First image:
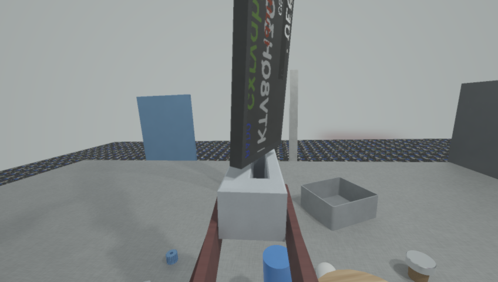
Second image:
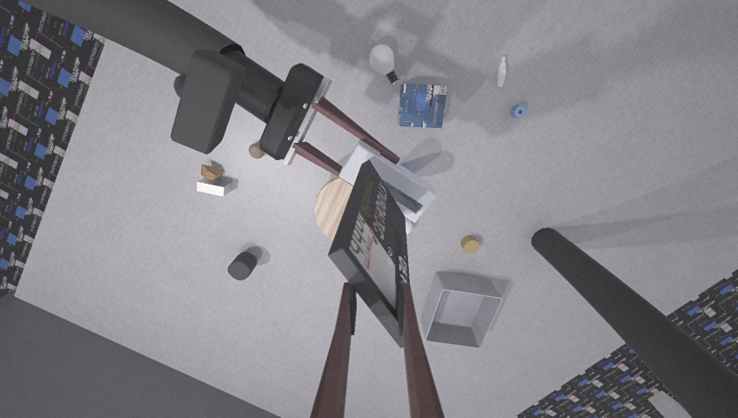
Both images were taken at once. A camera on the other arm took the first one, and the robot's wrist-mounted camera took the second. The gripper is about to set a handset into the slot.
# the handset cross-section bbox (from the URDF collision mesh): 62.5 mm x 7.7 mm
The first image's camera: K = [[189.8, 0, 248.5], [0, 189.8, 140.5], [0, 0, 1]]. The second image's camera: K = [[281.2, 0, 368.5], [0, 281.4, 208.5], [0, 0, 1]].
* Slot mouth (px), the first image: x=259, y=160
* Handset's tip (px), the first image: x=260, y=153
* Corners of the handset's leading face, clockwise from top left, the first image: x=229, y=166, x=271, y=143, x=280, y=144, x=241, y=169
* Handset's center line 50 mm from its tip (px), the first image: x=265, y=76
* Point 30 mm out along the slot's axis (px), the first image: x=259, y=119
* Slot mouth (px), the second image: x=391, y=192
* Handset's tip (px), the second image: x=384, y=191
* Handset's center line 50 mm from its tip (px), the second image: x=381, y=216
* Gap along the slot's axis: 7 mm
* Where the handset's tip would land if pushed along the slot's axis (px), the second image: x=383, y=188
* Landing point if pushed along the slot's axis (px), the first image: x=259, y=163

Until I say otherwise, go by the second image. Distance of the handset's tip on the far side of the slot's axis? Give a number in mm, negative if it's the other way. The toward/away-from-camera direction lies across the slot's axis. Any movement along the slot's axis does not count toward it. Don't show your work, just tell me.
-4

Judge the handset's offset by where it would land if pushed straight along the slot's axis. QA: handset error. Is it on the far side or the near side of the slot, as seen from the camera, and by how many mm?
Near side, 4 mm

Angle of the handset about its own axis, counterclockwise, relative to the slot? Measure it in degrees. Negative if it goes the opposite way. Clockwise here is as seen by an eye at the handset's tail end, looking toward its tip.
-25

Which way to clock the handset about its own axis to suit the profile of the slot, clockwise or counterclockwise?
Counterclockwise

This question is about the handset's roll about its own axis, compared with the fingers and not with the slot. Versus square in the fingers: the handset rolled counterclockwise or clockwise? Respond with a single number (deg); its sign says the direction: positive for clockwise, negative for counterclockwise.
-31

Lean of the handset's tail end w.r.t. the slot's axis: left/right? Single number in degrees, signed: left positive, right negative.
4

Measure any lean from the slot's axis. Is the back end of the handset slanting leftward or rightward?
It slants leftward.

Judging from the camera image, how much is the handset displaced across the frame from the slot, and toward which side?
6 mm toward the left

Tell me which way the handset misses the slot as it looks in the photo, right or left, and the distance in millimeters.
Left, 6 millimeters

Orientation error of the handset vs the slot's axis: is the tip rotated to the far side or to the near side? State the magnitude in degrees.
Near side, 1°

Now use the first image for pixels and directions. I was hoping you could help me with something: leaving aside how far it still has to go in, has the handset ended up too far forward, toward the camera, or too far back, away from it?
forward

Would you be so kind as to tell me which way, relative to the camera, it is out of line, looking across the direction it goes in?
Toward the camera
